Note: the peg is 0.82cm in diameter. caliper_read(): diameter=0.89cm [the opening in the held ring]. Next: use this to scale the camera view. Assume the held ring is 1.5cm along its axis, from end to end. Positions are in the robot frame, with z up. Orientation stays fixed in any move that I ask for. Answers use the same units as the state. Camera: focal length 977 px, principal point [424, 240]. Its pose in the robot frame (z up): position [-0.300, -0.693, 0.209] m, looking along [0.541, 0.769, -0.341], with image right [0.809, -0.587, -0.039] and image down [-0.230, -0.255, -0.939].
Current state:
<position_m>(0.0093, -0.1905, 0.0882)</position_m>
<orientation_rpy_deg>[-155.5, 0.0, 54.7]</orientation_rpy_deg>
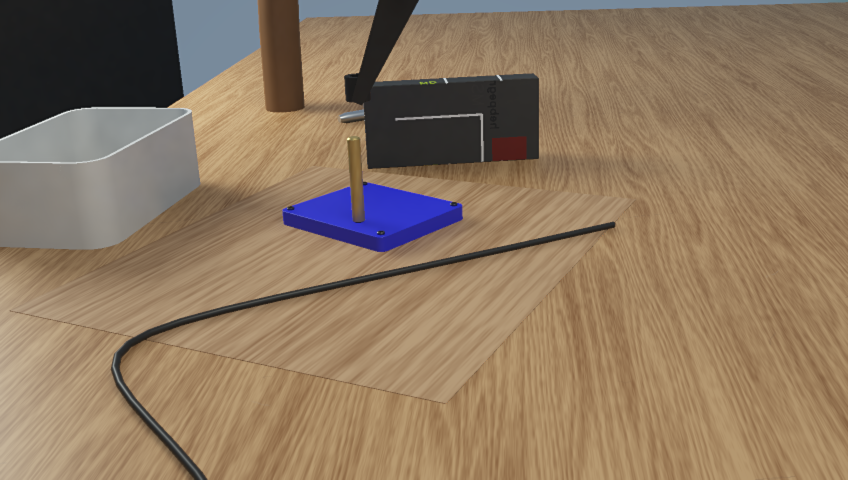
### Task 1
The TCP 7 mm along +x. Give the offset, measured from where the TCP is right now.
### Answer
(0.0070, 0.0000, 0.0000)
